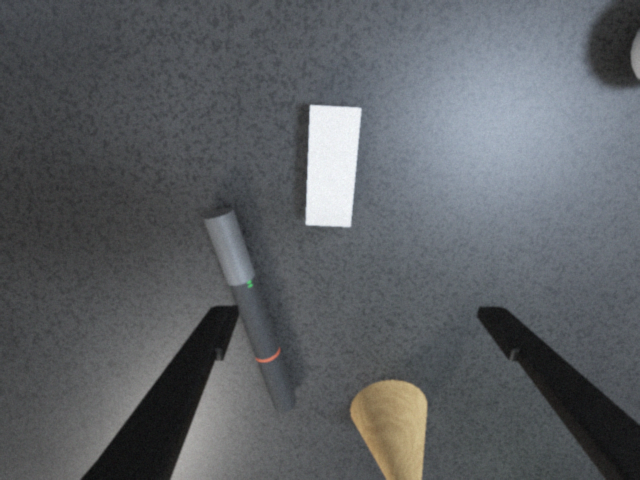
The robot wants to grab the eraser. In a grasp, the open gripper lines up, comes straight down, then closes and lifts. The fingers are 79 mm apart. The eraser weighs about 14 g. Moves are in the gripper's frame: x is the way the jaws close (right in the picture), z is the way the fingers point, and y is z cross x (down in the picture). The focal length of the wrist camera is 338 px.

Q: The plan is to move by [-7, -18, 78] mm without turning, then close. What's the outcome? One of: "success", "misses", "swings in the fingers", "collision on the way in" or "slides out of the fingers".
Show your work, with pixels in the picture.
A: Open fingertips: [253, 193] and [404, 195]
Their height above the table: 6 mm
Way in: clear.
The fingers overlap it by 6 mm from their tips.
Width at the pads: 22 mm
Once gripped, the pads press on it head-on.
Weight: about 14 g
Center of mass: [331, 167], 14 mm horizontally from the middle of where it's gripped
The pads can hold that.
Answer: success
